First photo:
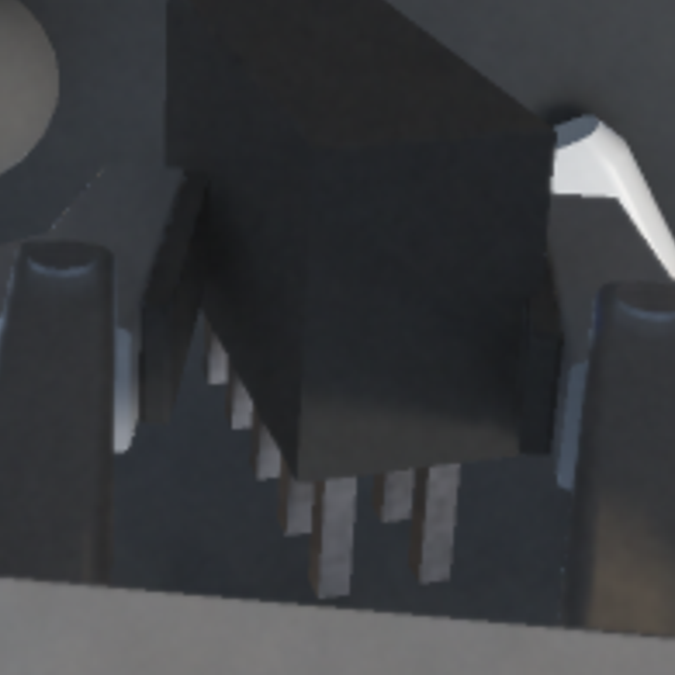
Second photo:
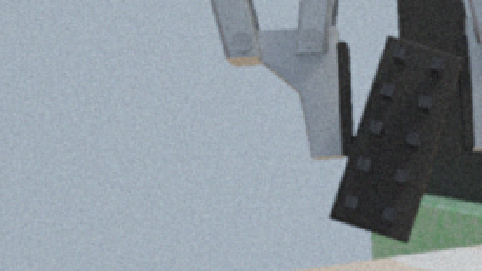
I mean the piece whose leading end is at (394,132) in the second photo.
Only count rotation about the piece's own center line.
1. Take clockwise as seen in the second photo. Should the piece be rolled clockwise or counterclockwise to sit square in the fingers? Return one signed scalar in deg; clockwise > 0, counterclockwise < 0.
-21

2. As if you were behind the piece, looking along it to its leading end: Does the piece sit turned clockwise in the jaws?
no

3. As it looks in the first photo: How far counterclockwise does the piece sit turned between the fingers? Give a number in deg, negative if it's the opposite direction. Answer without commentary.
21

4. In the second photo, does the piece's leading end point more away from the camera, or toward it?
toward
